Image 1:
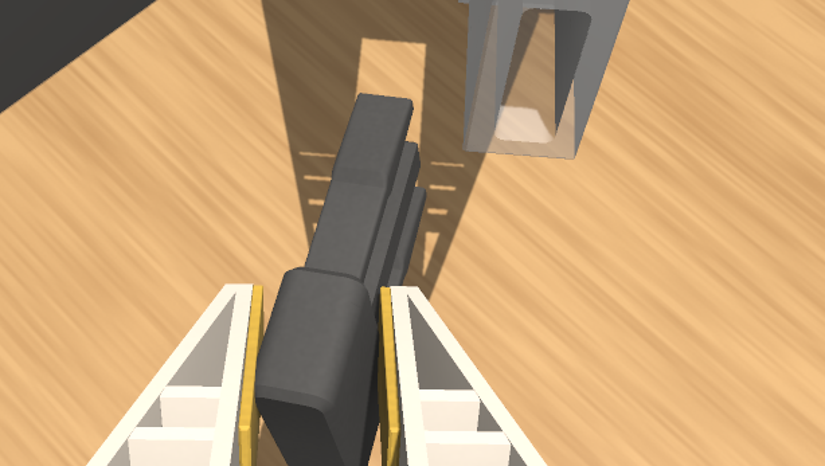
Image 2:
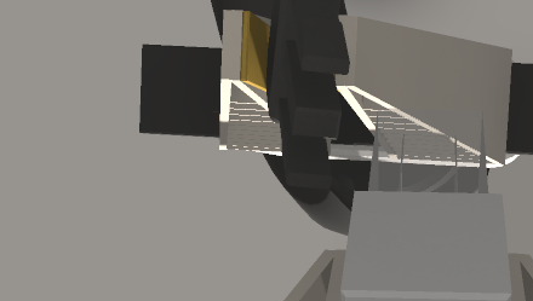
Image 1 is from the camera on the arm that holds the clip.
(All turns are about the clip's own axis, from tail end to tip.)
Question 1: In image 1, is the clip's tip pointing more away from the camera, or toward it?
Away

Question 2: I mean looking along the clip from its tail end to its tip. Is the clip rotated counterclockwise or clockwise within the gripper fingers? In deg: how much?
10 degrees counterclockwise
